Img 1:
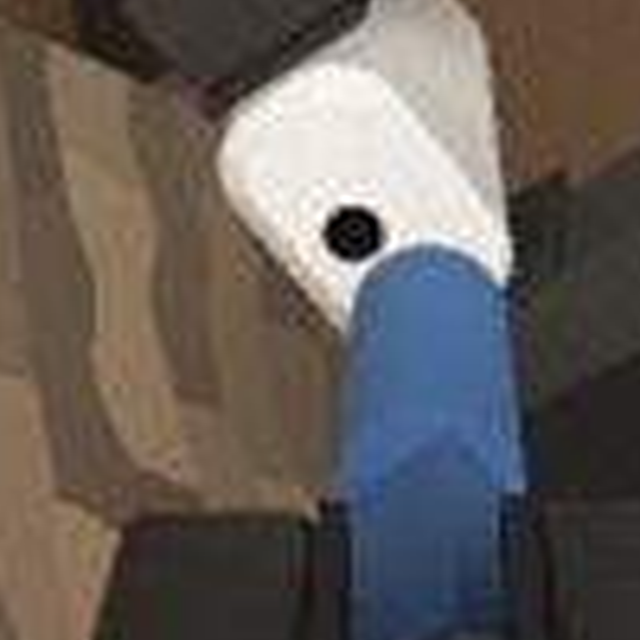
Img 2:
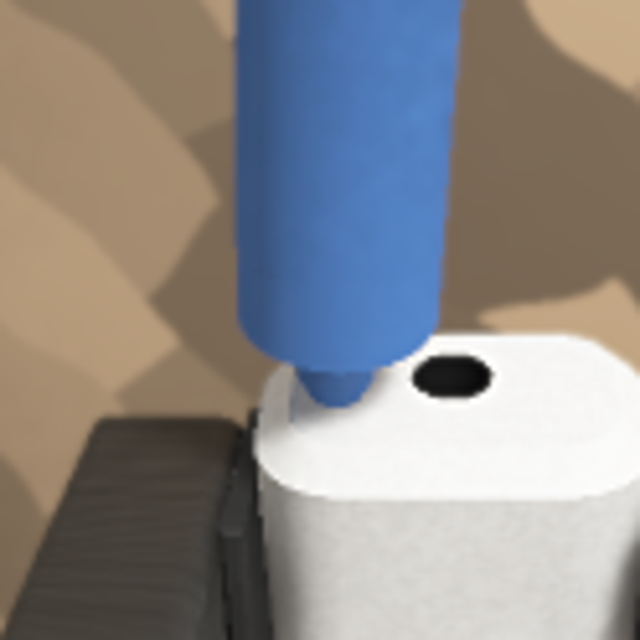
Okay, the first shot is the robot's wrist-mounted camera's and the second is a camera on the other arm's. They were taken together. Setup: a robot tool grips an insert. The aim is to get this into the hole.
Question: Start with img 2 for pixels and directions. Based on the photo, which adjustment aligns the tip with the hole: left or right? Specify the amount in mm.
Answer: right, 7.2 mm
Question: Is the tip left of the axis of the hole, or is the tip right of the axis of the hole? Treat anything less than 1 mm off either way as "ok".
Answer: left
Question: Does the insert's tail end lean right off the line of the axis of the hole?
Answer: yes
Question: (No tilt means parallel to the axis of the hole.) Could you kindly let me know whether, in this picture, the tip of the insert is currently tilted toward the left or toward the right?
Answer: The tip is tilted toward the left.
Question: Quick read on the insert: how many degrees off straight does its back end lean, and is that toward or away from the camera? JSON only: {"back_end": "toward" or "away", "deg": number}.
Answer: {"back_end": "toward", "deg": 2}
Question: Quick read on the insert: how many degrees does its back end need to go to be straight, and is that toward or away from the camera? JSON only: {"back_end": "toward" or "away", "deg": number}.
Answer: {"back_end": "away", "deg": 2}
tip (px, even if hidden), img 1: (428, 288)
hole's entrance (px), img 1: (353, 234)
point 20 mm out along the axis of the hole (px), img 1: (346, 353)
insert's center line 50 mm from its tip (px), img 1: (429, 620)
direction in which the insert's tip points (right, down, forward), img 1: [0.02, -0.35, 0.94]
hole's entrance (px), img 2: (452, 376)
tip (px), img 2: (335, 390)
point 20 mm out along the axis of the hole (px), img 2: (452, 80)
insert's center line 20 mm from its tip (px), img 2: (344, 97)
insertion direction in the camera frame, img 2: [0.00, 0.87, 0.49]
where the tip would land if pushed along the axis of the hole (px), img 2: (335, 394)
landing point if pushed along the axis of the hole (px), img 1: (428, 287)
